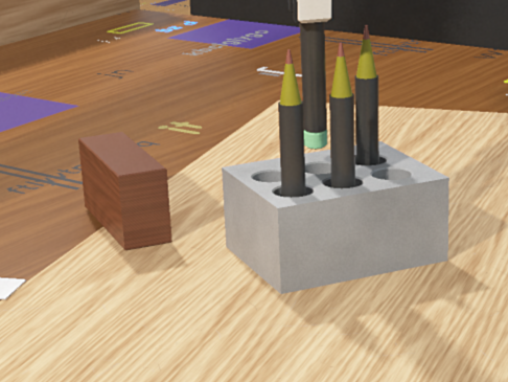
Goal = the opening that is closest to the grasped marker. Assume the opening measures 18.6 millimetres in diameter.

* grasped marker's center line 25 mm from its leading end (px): (314, 96)
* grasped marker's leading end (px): (316, 145)
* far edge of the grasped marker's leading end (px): (315, 141)
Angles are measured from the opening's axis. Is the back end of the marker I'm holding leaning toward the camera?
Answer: Yes.
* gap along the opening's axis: 10.8 mm
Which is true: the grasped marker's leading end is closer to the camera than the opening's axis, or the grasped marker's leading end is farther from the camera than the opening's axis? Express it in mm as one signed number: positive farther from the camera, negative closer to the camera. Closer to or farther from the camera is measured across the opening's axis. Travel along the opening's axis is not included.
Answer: 0.9
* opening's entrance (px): (320, 167)
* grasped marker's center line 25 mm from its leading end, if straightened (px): (314, 93)
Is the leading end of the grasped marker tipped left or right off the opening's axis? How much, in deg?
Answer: 0 degrees
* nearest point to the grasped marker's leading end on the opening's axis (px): (319, 145)
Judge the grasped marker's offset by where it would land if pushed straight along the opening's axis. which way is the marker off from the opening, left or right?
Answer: left
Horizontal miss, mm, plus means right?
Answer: -1.8 mm
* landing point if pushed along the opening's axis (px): (316, 167)
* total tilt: 9 degrees
